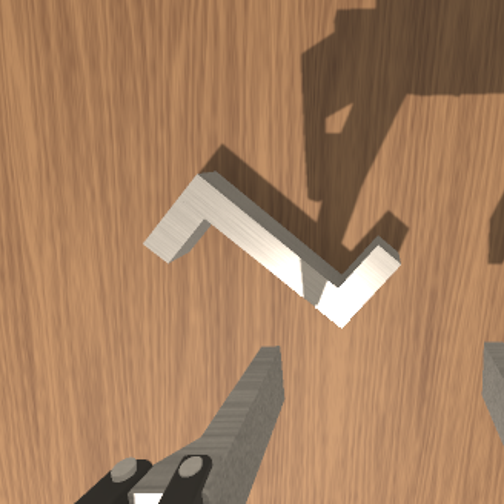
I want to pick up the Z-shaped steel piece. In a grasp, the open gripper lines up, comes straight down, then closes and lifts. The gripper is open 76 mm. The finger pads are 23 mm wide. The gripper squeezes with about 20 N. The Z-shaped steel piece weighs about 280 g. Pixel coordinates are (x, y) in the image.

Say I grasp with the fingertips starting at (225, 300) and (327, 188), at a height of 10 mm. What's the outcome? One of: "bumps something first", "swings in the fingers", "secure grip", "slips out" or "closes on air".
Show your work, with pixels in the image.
Way in: clear.
The fingers overlap it by 7 mm from their tips.
Width at the pads: 14 mm
Once gripped, the pads press on it head-on.
Weight: about 280 g
Center of mass: (278, 248), 2 mm horizontally from the middle of where it's gripped
The pads can hold that.
Answer: secure grip
